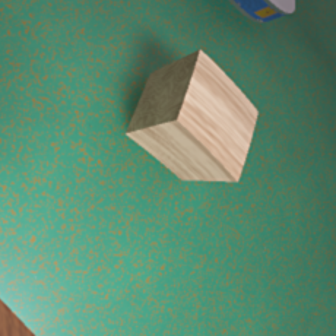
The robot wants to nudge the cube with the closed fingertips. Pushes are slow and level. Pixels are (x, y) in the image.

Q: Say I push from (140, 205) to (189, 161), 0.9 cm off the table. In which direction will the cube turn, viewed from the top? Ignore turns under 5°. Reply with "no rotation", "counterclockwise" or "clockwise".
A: counterclockwise
